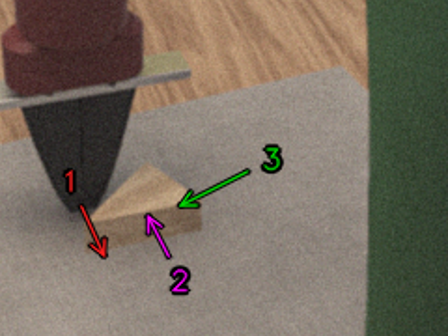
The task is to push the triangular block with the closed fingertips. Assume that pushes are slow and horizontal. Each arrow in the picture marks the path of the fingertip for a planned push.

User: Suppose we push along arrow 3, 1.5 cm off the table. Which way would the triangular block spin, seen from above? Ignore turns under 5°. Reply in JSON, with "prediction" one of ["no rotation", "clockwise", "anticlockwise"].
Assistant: {"prediction": "clockwise"}
